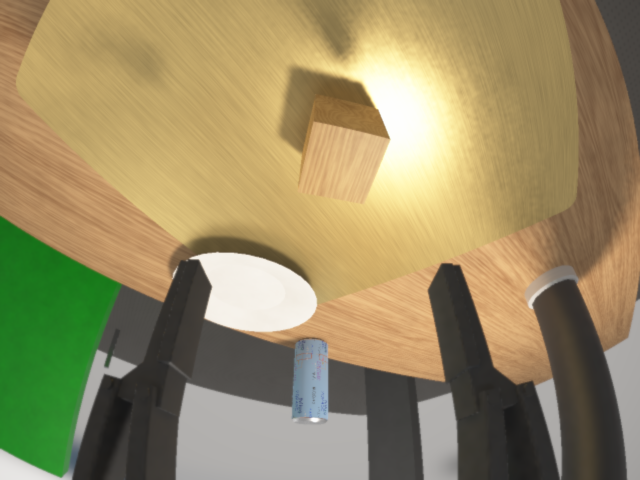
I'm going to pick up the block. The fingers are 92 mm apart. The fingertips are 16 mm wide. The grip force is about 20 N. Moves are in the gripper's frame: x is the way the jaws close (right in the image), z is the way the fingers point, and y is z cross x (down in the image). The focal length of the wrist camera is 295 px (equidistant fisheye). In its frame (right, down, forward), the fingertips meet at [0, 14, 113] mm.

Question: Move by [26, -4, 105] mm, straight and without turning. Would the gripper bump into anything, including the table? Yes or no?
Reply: No

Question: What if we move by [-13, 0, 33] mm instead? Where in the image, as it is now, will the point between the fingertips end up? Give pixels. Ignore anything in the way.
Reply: [293, 217]

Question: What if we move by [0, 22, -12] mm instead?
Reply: [319, 329]

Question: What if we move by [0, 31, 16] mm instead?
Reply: [319, 286]

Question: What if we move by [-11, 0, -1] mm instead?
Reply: [290, 277]
